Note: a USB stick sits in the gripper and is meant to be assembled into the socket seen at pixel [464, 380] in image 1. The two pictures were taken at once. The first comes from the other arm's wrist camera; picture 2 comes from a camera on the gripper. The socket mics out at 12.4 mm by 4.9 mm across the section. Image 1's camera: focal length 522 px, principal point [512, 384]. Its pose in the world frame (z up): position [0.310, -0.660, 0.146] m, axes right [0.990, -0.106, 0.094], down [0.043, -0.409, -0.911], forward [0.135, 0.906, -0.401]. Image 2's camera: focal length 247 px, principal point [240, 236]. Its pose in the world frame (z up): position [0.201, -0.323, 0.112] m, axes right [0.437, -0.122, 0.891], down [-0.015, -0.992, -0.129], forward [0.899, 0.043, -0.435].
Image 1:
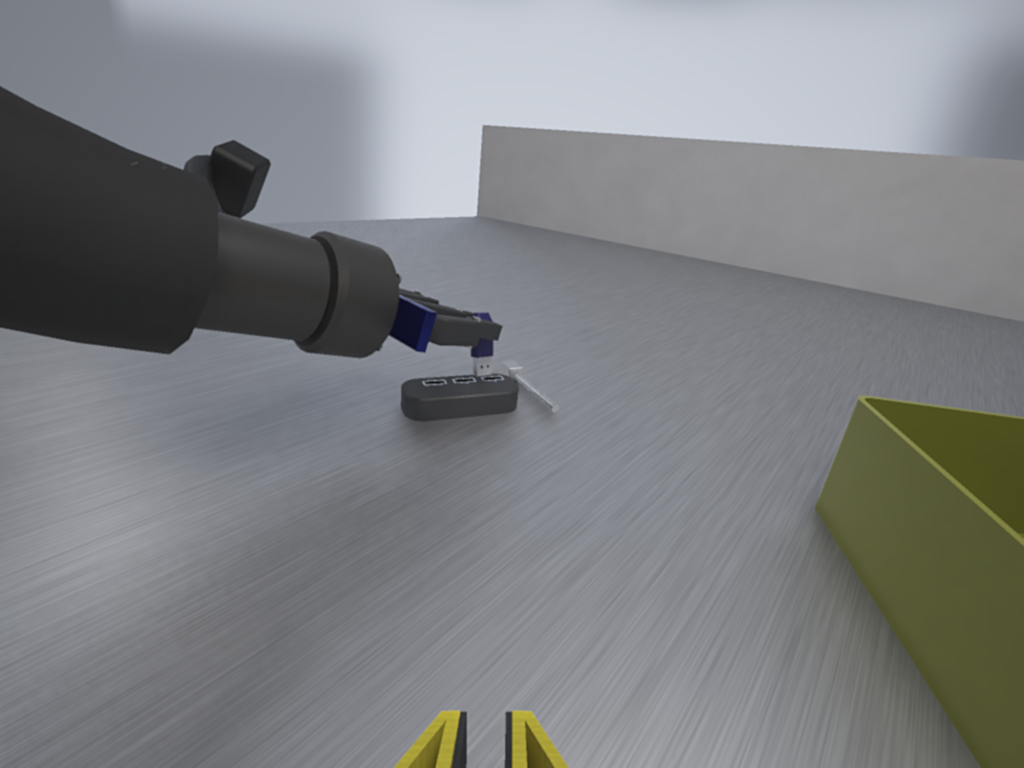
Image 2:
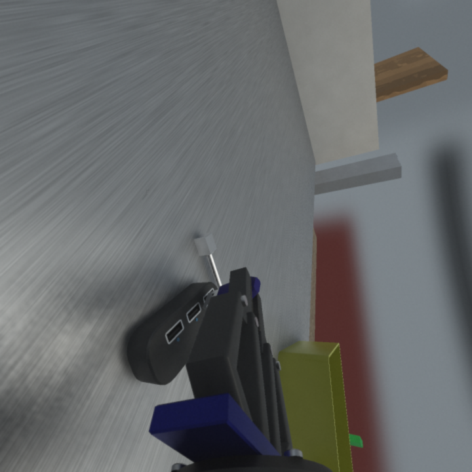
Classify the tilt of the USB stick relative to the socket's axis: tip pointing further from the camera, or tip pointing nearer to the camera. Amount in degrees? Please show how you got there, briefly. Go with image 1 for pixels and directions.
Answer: If it were straight, the USB stick would be seen about 67° from end-on
It's seen about 82° from end-on
Its rear end leans 82 - 67 = 15° further from the camera, so its tip points nearer to the camera
Answer: nearer, 15°

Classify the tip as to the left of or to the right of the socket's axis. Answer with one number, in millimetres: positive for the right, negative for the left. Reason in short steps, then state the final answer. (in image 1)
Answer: Tip at [482, 375], socket at [464, 380]
Gap along the axis ≈ 2.7 mm
Pushed straight in, it lands at [482, 379]
Its miss has a component of 17.9 px to the right
Scale that way ≈ 1.59 px/mm
Offset = 17.9 / 1.59 = 11.3 mm
Answer: 11.3

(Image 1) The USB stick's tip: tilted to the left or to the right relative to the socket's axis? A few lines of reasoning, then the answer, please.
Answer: Tip at [482, 375]
30 mm back along its center line: [481, 327]
If it were straight, that would be at [486, 330]
The difference has a component of 4.4 px to the left
At about 1.62 px/mm, that's 4.4 / 1.62 = 2.7 mm
Its rear end leans asin(2.7 / 30) = 5° that way, so its tip points to the right
Answer: right

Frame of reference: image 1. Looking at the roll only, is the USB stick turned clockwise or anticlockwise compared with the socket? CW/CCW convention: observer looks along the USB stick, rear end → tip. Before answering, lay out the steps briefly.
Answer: Across its tip, its midline runs from [475, 376] to [489, 374]
Matched to the socket, that would run from [473, 375] to [491, 374]
So it's rolled about 22° anticlockwise
Answer: anticlockwise

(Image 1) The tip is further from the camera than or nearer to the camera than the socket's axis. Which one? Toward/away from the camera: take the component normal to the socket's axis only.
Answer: further

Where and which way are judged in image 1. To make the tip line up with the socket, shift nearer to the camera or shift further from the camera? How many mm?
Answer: nearer, 3.9 mm

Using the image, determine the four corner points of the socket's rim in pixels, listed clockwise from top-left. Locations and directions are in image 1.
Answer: [453, 379], [472, 378], [474, 381], [455, 382]

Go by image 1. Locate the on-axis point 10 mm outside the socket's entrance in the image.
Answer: [465, 365]

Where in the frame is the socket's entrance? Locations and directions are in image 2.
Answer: [194, 312]

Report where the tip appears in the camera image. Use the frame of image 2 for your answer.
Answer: [207, 302]

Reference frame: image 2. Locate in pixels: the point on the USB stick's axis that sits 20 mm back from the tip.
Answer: [231, 293]

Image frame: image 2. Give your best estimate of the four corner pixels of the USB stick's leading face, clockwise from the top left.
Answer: [207, 292], [212, 296], [207, 311], [202, 307]

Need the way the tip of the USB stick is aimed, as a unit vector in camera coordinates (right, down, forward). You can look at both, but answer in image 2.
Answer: [-0.79, 0.38, 0.47]

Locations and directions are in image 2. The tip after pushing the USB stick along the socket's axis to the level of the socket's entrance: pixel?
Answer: [204, 302]
